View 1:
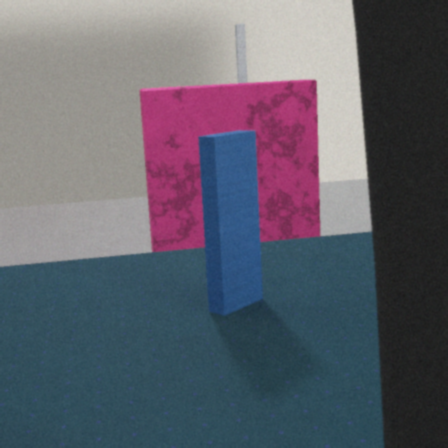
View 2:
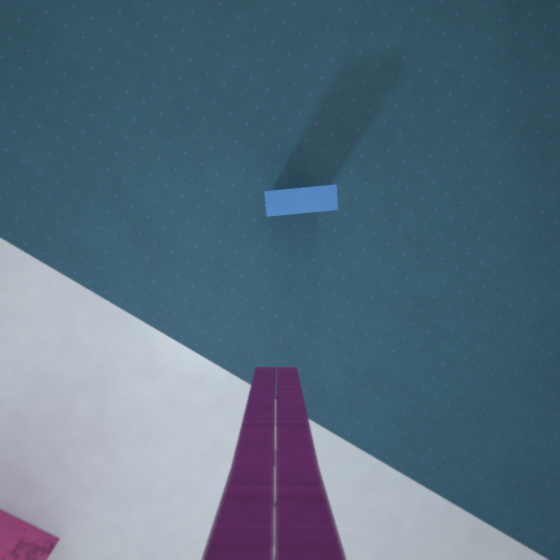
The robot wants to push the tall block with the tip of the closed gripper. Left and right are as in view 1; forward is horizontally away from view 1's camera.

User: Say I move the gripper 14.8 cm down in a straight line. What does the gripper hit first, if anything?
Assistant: Nothing
